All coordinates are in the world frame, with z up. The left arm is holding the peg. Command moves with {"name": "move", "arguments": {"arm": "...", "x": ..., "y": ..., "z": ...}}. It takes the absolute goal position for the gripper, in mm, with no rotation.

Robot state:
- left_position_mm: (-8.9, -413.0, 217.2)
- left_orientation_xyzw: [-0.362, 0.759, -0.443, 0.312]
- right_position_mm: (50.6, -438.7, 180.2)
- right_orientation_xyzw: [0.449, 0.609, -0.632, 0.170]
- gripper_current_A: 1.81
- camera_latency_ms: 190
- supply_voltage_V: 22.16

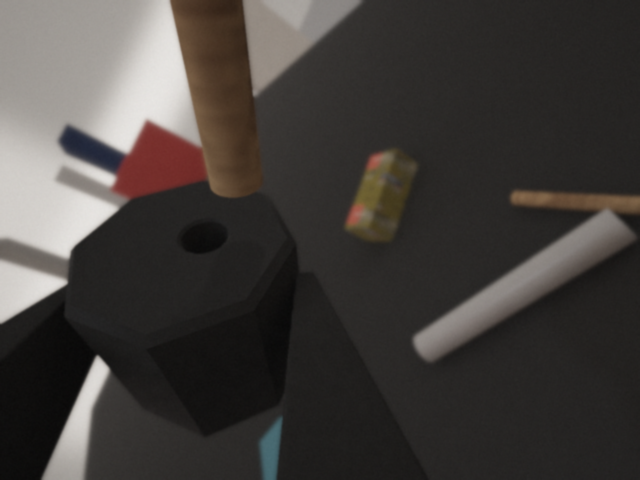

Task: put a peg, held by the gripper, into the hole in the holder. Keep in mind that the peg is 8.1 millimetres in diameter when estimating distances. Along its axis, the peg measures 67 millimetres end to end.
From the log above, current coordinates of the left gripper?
(-8.9, -413.0, 217.2)
